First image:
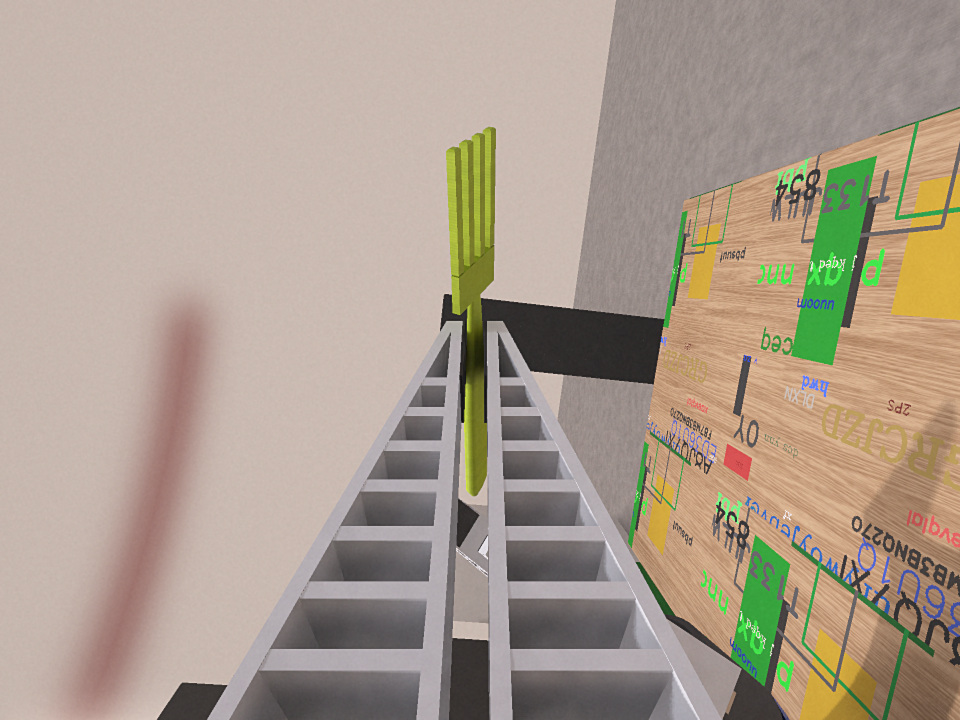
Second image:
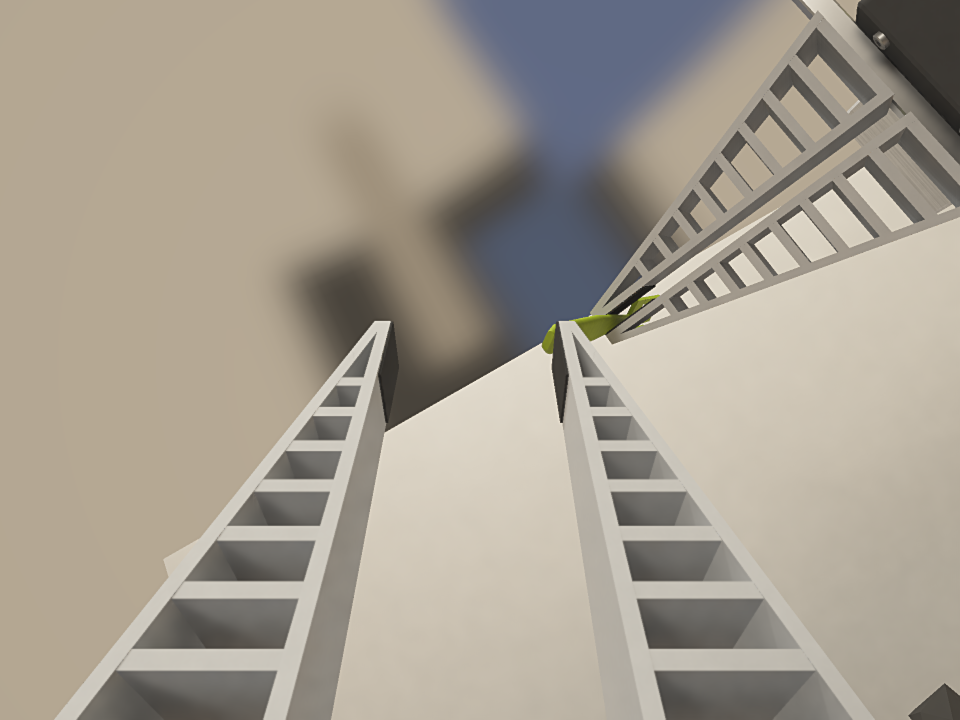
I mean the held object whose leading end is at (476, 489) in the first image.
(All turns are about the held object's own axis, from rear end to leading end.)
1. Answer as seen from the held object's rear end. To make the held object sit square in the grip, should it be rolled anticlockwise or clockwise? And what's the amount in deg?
anticlockwise, 27°

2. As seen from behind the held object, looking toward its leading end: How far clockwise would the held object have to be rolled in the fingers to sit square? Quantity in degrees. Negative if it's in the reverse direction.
-27

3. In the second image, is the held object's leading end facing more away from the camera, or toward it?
toward
